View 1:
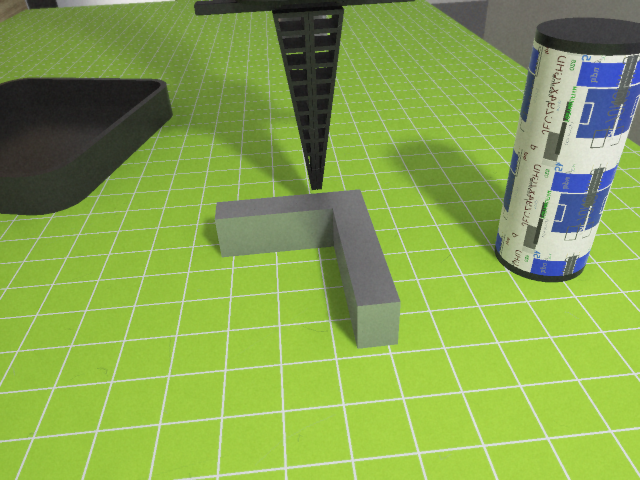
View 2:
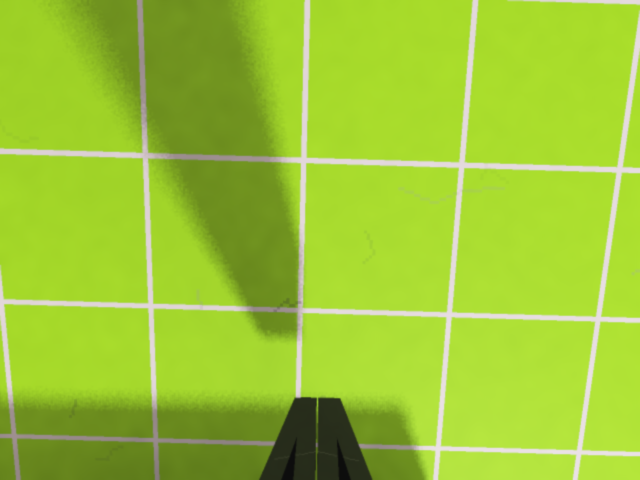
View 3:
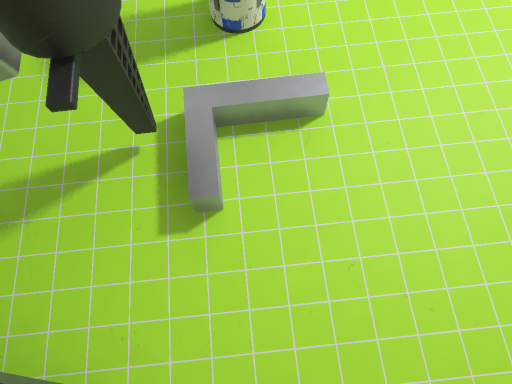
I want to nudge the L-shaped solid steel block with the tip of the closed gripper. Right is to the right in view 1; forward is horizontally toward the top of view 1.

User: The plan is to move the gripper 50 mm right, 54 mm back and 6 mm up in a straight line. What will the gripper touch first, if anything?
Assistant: The L-shaped solid steel block
